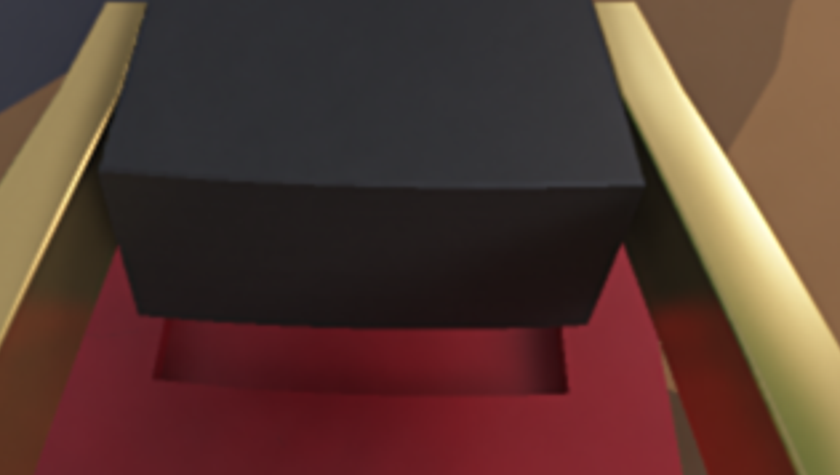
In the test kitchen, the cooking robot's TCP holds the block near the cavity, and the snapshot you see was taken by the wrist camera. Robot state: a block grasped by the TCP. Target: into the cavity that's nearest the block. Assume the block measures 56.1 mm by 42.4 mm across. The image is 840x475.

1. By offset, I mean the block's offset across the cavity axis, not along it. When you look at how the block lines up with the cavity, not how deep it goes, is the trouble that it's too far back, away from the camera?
No

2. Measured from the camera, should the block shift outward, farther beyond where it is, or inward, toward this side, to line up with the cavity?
Outward

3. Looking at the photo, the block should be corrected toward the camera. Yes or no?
No

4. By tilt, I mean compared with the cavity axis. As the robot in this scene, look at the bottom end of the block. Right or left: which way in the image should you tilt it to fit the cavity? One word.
right

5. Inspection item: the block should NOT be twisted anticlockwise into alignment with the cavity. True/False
True
